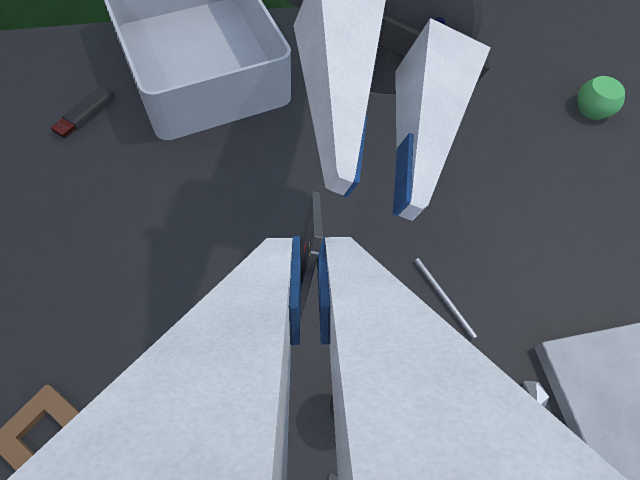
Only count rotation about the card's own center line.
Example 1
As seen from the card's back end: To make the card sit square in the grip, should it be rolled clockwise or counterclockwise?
Counterclockwise
